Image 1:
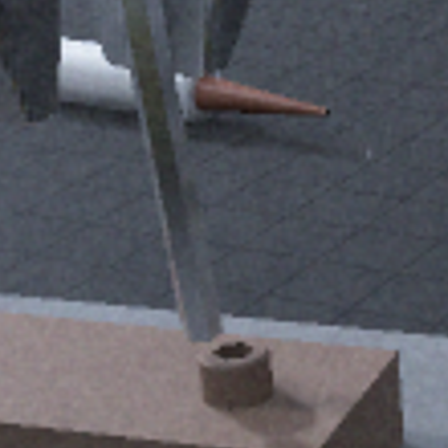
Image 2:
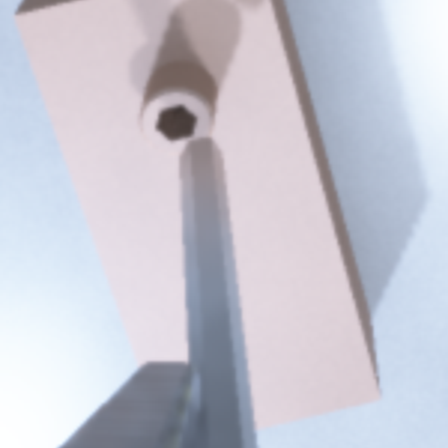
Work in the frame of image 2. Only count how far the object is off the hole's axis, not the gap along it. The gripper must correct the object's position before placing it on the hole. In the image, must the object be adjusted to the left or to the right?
To the left

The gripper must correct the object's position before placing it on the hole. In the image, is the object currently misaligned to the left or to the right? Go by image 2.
To the right

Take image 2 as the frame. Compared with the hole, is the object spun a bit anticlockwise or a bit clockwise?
clockwise

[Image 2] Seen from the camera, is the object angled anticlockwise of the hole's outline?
No

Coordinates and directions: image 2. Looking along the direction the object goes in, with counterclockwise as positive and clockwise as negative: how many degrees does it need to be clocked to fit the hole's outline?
14°

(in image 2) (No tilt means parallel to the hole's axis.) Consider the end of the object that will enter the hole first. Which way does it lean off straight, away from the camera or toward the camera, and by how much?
Away from the camera, 3°

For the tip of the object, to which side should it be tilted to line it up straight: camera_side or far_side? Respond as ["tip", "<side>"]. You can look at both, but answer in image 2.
["tip", "camera_side"]

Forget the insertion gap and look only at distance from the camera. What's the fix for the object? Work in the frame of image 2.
Move it toward the camera.

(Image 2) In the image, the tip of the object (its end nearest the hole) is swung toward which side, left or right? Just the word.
left
